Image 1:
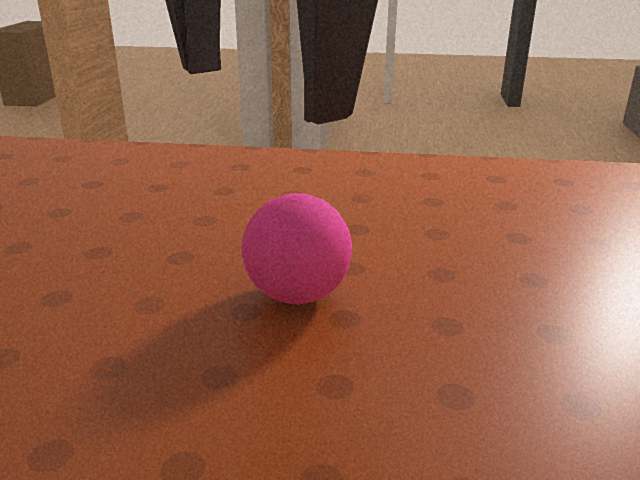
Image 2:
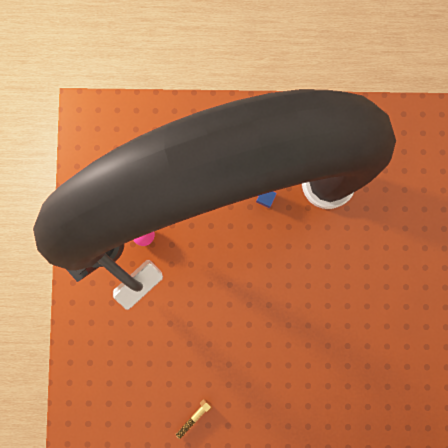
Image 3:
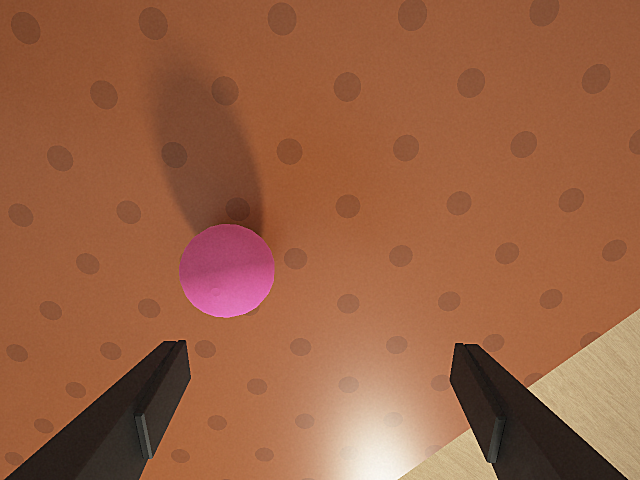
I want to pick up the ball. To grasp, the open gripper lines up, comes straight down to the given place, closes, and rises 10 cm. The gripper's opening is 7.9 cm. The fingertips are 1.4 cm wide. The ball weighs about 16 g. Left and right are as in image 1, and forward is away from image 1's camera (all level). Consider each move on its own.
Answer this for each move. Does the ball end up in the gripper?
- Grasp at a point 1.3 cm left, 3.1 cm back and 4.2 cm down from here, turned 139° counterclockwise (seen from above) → No
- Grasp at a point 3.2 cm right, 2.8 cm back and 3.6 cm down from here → No
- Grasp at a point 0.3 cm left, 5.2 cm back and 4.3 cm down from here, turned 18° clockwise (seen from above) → No
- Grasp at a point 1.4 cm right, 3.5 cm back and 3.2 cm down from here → No
